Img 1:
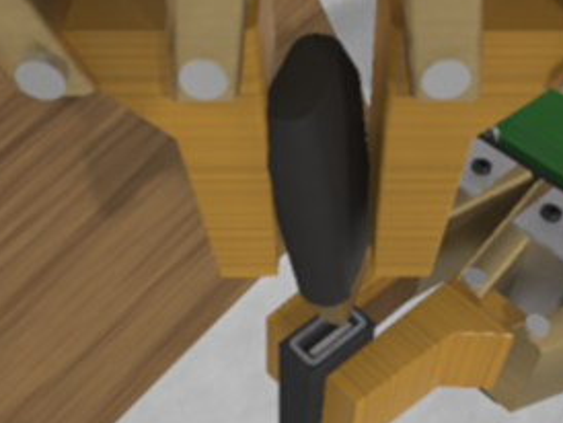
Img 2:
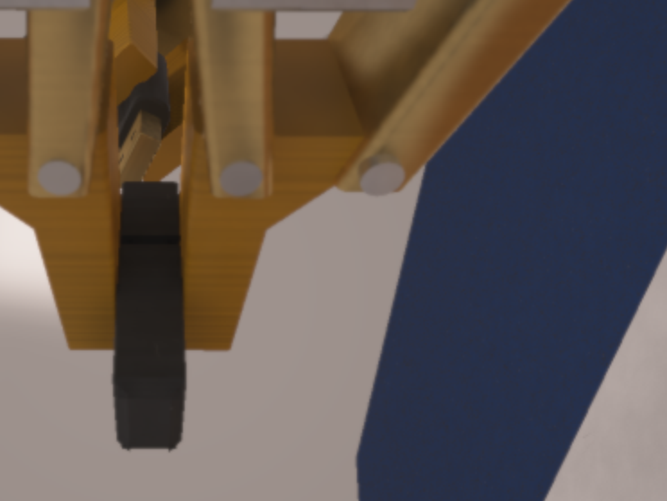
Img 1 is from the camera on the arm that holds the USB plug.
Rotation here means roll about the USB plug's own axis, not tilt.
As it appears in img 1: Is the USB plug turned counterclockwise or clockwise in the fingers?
Clockwise
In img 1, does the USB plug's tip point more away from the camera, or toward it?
Away
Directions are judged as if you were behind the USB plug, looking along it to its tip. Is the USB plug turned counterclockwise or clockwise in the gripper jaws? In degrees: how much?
21° clockwise
